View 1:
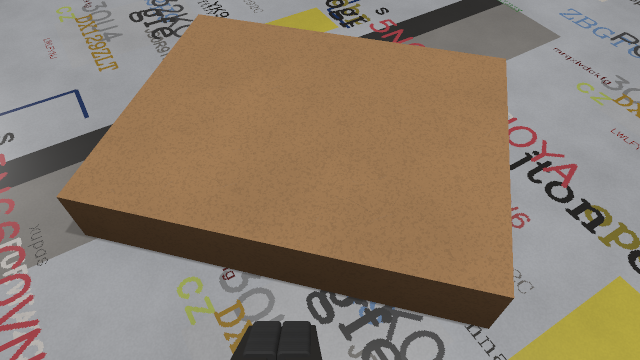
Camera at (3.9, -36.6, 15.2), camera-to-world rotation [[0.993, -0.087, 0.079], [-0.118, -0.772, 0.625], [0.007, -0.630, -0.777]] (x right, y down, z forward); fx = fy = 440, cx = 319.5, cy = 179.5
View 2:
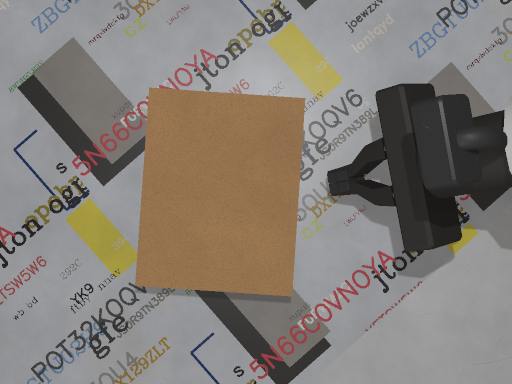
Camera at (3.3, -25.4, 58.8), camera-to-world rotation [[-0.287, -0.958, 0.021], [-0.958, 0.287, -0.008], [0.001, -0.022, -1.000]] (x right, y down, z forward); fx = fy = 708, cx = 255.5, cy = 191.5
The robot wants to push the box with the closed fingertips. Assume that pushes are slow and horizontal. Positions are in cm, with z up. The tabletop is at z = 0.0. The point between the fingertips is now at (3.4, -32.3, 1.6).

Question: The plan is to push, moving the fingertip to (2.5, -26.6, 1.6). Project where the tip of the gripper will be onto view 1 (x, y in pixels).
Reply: (247, 206)

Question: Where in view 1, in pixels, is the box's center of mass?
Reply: (313, 139)

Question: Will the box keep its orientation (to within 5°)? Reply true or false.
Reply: false

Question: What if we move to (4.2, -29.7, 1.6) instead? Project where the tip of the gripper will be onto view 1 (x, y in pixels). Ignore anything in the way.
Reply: (299, 274)

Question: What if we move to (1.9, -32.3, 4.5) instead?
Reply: (216, 325)

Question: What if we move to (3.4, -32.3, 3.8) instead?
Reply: (277, 329)

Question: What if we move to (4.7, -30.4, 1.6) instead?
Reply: (317, 291)
